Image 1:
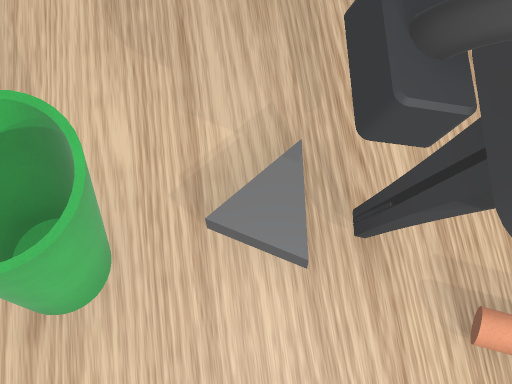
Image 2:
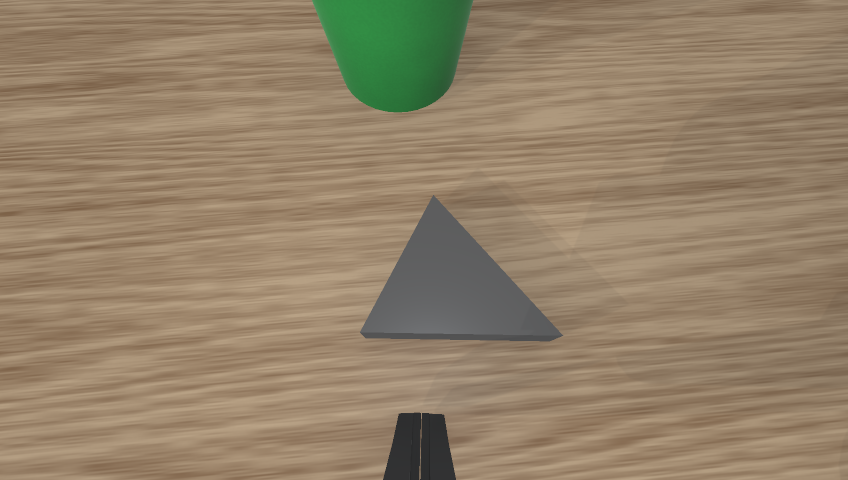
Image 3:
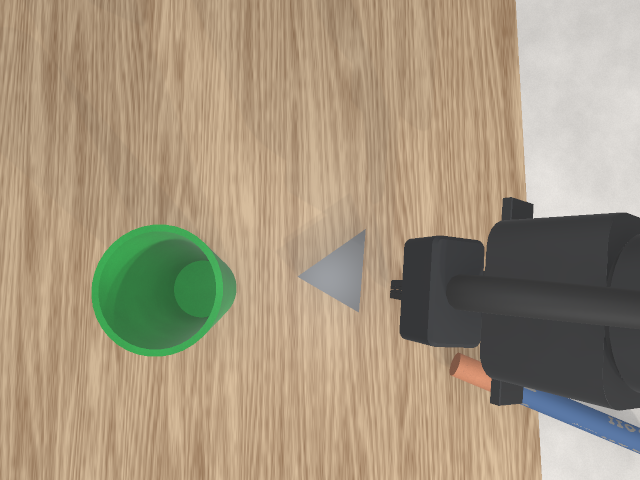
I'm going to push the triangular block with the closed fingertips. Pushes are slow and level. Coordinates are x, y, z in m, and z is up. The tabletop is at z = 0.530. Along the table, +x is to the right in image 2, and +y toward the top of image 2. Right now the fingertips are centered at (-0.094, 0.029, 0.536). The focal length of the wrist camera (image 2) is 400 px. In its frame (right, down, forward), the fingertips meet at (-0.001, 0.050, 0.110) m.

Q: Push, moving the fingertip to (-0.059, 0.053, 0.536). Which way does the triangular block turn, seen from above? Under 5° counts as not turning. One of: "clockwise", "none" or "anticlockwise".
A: anticlockwise

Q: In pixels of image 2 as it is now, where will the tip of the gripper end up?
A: (536, 329)

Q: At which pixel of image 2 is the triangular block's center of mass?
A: (449, 288)
